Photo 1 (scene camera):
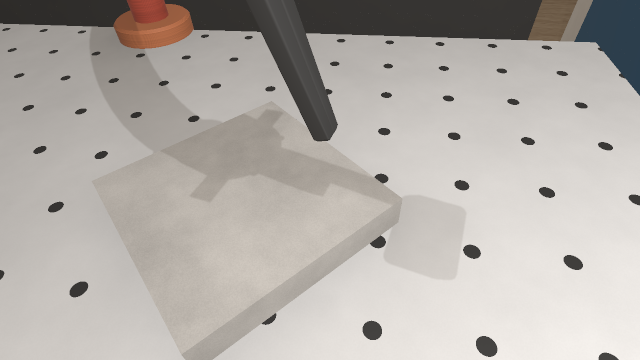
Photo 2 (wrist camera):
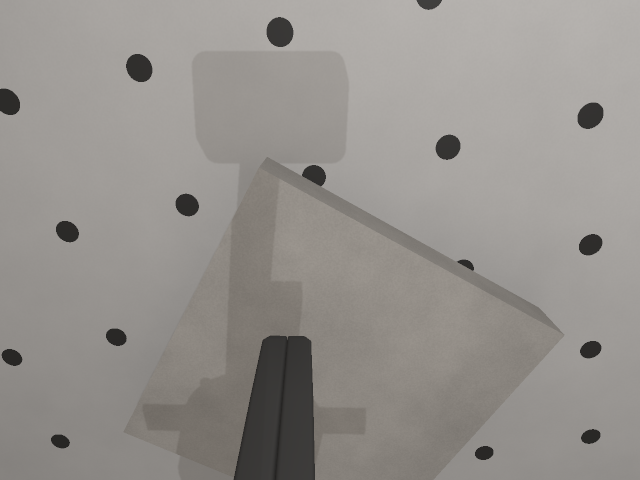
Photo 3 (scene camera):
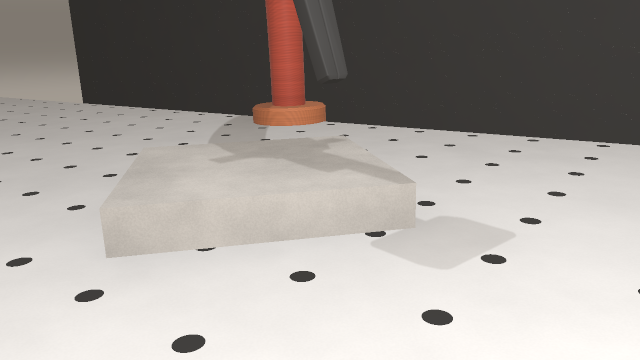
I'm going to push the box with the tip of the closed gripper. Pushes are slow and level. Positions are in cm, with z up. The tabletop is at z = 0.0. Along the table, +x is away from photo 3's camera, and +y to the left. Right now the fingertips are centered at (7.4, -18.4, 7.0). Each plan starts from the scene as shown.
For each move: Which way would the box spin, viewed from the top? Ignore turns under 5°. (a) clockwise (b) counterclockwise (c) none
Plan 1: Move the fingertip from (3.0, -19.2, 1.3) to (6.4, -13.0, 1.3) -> a
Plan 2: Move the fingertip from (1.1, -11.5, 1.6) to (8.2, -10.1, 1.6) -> a
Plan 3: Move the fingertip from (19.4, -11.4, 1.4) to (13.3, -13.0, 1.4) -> c
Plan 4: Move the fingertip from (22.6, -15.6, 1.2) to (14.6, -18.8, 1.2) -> a
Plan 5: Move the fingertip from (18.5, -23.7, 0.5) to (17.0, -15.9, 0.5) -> b
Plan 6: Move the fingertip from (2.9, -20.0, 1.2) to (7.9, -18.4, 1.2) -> b
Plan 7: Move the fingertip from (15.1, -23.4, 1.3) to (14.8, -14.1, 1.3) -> b
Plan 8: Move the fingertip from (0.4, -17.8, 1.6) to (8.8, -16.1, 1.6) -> b
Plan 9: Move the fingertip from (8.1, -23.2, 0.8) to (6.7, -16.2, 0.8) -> a
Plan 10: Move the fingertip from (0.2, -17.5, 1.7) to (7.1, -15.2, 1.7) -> c
